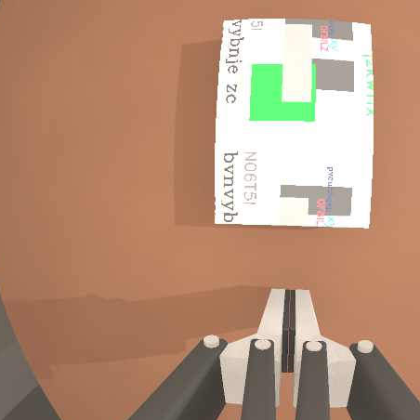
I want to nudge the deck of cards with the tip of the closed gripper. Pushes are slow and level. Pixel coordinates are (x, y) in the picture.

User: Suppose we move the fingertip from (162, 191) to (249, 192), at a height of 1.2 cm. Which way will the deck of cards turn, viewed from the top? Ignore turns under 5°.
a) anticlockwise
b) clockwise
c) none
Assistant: a
